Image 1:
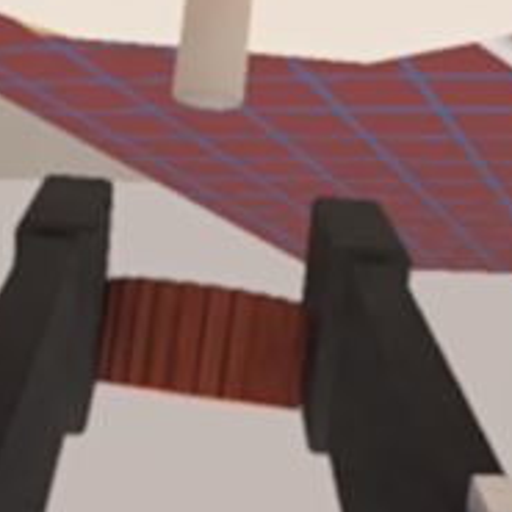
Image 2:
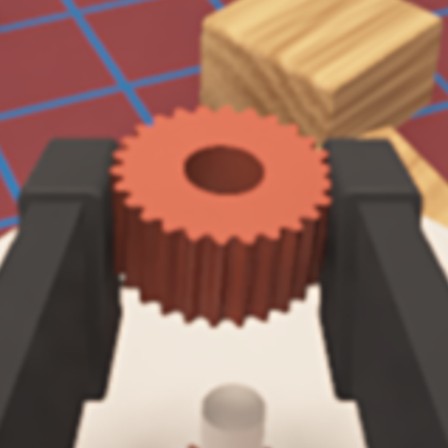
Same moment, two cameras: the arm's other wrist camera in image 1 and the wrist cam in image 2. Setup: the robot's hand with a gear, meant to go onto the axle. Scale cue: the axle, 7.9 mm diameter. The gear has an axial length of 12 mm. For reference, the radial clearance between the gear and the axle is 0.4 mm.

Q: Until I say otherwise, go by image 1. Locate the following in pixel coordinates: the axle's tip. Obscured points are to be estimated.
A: x=207, y=98
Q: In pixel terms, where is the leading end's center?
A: x=208, y=294
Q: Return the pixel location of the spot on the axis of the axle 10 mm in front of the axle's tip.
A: x=198, y=184
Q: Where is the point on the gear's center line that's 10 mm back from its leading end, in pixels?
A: x=196, y=382
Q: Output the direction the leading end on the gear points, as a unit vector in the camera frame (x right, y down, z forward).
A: [0.14, -0.98, 0.17]
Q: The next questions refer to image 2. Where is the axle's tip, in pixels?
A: x=233, y=407
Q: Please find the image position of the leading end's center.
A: x=217, y=254
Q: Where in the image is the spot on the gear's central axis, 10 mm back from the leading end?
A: x=223, y=182
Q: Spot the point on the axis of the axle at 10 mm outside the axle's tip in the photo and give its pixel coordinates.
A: x=237, y=350
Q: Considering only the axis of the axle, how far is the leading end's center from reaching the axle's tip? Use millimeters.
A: 21.6 mm
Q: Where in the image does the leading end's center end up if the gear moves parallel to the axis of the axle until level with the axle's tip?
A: x=212, y=384
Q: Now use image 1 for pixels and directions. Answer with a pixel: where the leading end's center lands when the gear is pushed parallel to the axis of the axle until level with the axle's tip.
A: x=228, y=109
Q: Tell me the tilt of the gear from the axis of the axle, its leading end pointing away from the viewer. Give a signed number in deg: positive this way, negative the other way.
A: -1
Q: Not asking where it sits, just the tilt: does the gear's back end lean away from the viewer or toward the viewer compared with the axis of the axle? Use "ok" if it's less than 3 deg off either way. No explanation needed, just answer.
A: ok
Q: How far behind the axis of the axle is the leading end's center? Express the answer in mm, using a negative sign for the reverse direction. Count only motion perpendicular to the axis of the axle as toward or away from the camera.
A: 3.8
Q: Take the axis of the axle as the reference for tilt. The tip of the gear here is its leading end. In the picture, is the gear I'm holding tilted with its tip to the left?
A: No
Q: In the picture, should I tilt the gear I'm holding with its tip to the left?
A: Yes
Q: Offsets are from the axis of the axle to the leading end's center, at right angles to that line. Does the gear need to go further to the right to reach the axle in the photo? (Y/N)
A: N
